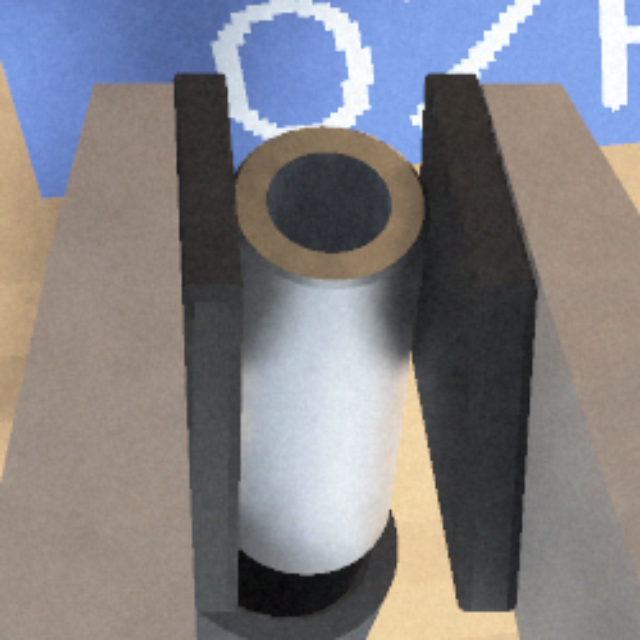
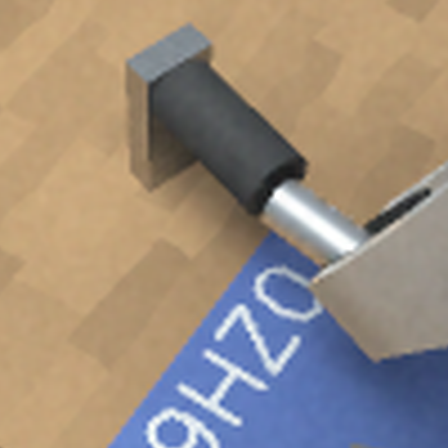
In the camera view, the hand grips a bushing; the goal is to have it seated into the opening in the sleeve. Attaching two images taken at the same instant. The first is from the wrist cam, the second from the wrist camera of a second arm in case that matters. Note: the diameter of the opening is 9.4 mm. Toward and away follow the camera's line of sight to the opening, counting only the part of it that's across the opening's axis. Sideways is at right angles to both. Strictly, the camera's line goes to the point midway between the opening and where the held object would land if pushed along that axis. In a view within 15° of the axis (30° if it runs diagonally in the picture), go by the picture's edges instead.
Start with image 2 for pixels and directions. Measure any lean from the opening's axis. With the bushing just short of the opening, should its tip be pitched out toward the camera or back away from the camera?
Back away from the camera

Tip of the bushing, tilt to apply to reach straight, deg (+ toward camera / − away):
-4°

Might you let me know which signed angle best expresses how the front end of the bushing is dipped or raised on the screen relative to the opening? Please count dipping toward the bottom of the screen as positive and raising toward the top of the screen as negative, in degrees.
+8°

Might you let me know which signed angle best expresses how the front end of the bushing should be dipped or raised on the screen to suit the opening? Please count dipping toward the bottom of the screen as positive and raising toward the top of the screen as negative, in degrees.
-8°
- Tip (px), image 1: (302, 494)
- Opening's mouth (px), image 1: (276, 530)
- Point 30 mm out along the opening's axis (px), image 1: (413, 182)
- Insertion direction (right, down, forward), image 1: [-0.16, 0.69, 0.70]
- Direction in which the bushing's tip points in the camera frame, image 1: [0.00, 0.70, 0.71]
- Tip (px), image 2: (279, 200)
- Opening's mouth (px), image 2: (278, 186)
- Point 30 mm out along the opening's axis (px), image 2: (406, 314)
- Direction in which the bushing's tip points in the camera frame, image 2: [-0.72, -0.56, 0.40]
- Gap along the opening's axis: 1.7 mm
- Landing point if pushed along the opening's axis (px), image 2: (272, 194)
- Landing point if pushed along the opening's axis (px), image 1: (295, 511)
